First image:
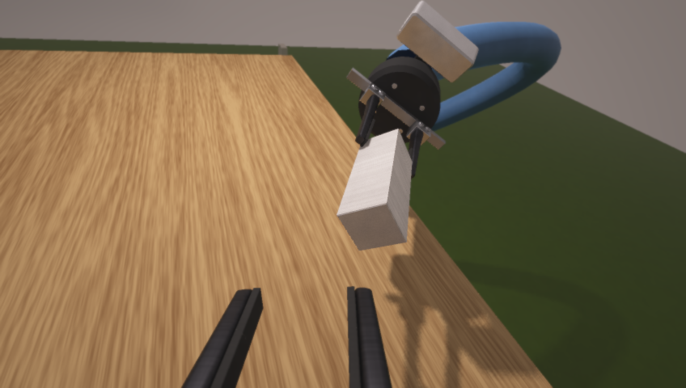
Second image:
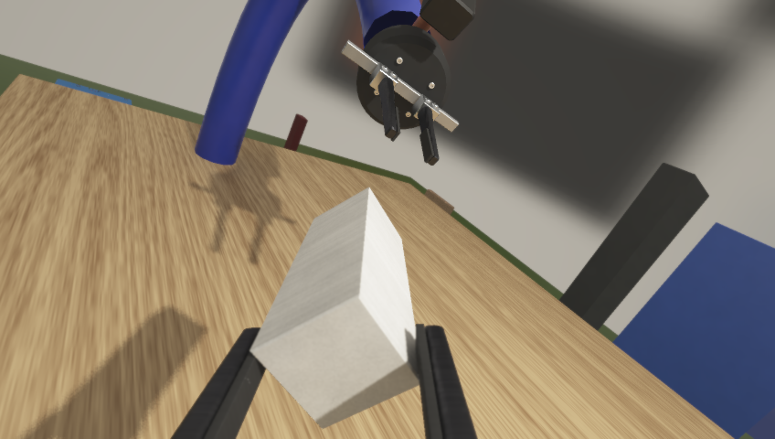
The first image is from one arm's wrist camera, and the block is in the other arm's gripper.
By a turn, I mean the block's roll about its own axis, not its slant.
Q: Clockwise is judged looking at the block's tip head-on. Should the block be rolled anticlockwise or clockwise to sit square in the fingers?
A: anticlockwise

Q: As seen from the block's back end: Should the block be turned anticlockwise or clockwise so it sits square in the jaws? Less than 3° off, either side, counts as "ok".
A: clockwise
